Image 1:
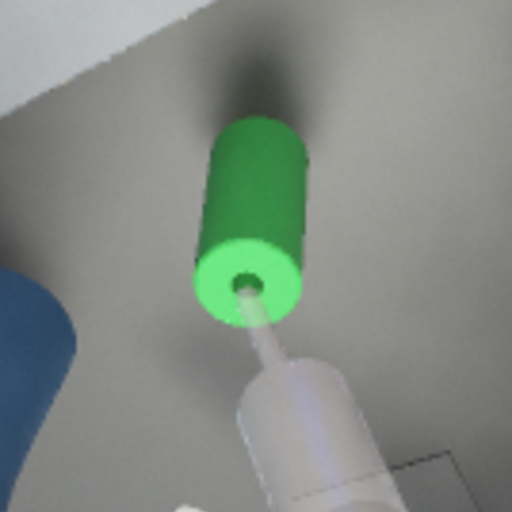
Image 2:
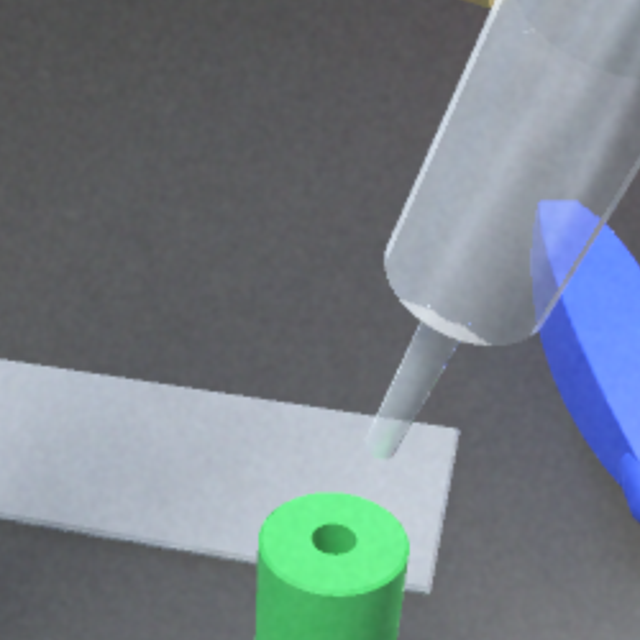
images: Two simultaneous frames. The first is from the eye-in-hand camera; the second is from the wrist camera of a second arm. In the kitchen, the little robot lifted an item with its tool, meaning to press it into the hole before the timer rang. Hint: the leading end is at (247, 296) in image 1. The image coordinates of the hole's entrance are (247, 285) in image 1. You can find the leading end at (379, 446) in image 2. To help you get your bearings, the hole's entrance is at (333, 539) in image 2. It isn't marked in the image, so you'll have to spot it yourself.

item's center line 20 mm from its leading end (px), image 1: (289, 395)
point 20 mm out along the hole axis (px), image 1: (238, 382)
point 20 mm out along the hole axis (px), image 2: (348, 367)
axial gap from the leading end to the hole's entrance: 8.9 mm
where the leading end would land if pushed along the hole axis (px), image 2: (371, 517)
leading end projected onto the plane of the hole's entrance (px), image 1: (251, 255)
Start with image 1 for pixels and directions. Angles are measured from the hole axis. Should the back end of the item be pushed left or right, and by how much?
Left, 18°
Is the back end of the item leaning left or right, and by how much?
Right, 18°
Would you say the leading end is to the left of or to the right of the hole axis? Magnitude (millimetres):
right, 0.1 mm
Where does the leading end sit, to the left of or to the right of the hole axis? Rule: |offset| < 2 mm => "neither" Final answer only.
neither
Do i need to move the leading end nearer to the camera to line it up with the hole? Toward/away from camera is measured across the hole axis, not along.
no
